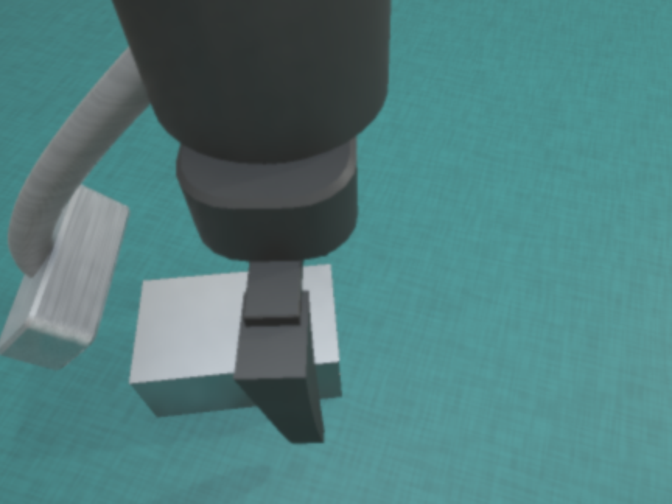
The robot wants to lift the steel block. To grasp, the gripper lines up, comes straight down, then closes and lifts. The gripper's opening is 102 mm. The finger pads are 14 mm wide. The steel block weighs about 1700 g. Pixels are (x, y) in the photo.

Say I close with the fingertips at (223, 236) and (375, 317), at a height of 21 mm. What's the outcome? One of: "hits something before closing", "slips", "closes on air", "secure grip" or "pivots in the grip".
slips
